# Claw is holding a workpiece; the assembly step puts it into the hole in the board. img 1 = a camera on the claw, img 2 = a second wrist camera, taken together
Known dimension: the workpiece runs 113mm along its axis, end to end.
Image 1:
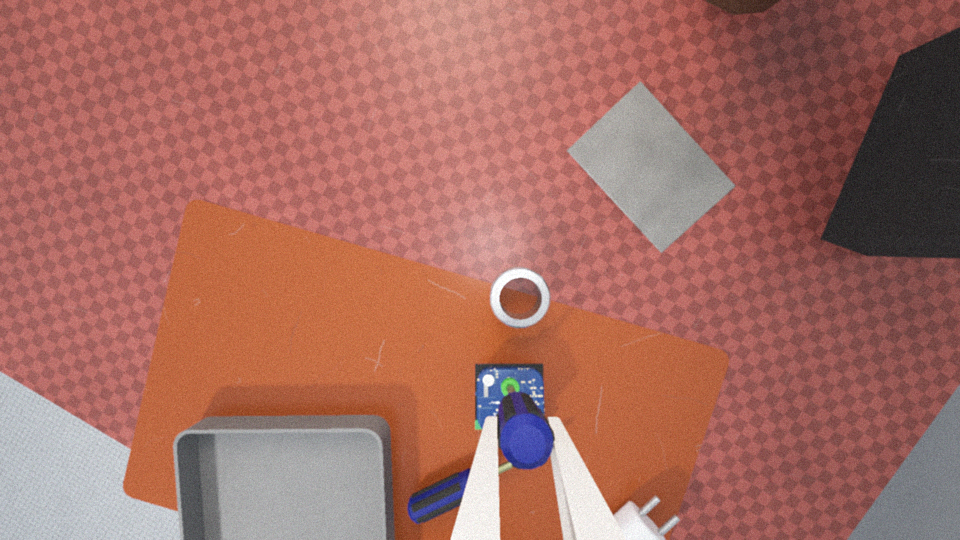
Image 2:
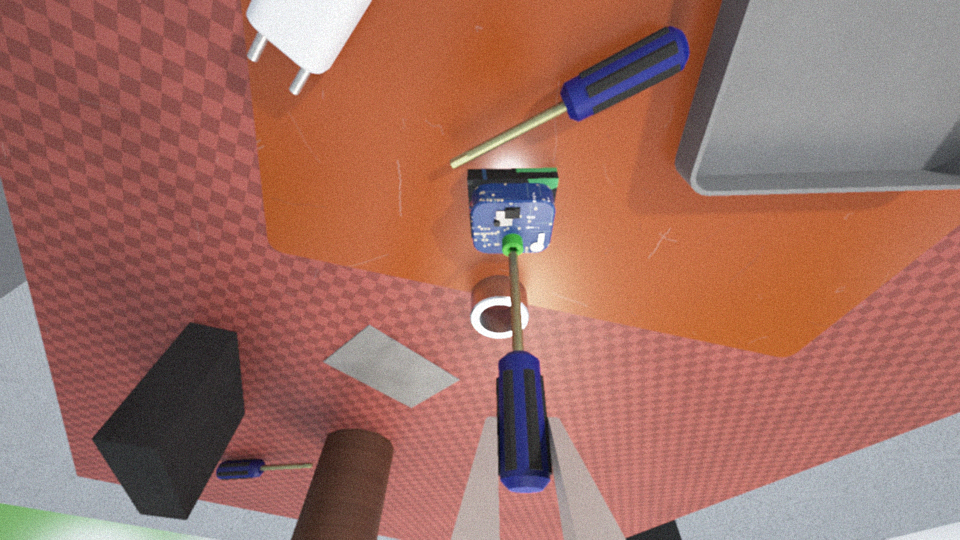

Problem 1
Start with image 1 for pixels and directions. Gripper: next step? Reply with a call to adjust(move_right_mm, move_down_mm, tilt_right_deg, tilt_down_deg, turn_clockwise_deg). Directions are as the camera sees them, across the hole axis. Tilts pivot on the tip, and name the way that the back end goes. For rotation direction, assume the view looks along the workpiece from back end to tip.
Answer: adjust(0.0, 0.0, 0, 0, 0)
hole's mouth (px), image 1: [510, 388]
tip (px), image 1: [510, 388]
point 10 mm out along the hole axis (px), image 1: [511, 391]
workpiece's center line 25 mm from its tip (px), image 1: [512, 396]
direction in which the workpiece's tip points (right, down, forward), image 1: [0.03, 0.15, 0.99]
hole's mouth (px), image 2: [512, 250]
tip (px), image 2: [512, 253]
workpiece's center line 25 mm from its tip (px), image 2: [514, 290]
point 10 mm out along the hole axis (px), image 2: [513, 264]
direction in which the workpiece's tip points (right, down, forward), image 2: [0.01, -0.78, 0.63]
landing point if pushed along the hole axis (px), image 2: [512, 250]
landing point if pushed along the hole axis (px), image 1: [510, 388]
